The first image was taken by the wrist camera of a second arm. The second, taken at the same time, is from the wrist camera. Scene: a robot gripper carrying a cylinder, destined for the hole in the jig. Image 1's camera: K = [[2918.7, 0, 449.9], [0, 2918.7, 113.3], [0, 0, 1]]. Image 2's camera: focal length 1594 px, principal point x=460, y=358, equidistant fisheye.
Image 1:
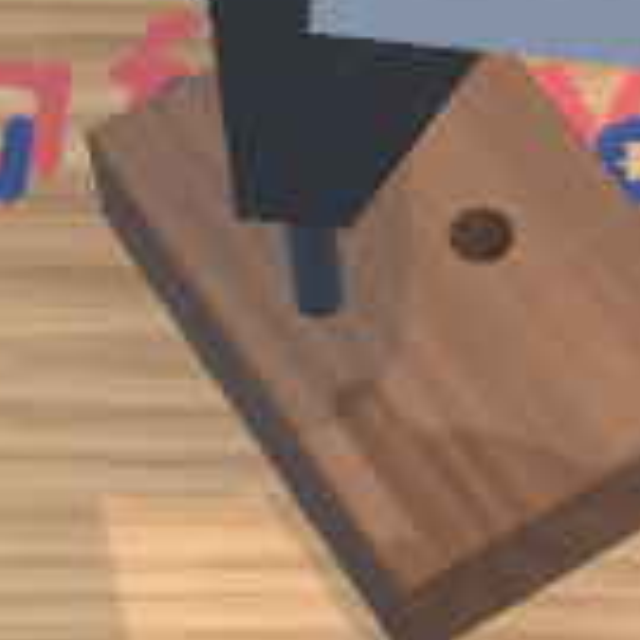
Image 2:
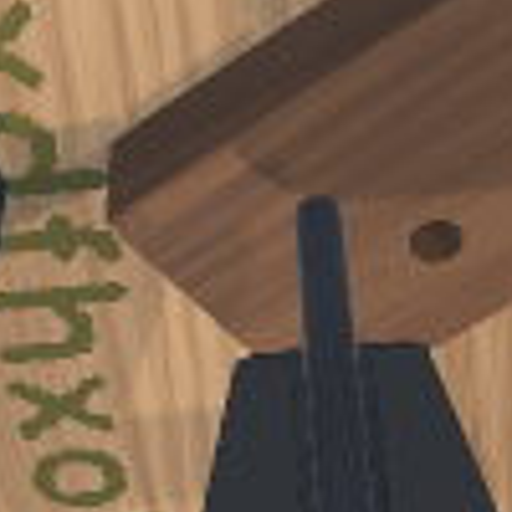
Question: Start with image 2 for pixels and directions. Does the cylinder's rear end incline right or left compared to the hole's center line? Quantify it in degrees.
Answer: 0°
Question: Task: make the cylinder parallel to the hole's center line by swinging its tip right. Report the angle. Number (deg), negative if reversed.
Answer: 0
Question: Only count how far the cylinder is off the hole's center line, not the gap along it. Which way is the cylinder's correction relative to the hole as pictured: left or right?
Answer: Right
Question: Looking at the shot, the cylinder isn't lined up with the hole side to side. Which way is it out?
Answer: Left
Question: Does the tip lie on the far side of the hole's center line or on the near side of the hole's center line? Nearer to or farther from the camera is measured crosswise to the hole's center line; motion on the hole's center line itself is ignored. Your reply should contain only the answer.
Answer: near side
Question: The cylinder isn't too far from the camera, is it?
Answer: No, it isn't.
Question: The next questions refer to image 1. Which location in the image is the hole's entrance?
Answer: x=481, y=235
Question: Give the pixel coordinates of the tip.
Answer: x=319, y=296
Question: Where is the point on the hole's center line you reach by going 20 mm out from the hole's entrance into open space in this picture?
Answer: x=476, y=103
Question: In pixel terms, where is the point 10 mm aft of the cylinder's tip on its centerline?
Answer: x=310, y=230
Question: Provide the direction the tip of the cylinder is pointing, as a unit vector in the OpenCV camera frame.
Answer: [0.03, 0.59, 0.81]
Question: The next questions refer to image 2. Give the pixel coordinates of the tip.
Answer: x=318, y=212
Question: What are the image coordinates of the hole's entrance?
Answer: x=436, y=241
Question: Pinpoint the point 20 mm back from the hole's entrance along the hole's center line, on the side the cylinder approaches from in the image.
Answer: x=459, y=373
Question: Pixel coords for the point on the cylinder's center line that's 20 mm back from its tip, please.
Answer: x=330, y=357
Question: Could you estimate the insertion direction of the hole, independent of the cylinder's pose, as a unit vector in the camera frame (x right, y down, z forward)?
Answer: [-0.12, -0.70, 0.70]
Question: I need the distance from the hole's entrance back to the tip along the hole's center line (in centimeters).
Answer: 1.0 cm
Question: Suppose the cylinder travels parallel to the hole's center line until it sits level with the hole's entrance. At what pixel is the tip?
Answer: x=312, y=152
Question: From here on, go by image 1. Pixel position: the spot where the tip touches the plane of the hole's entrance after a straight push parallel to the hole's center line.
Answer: x=326, y=355
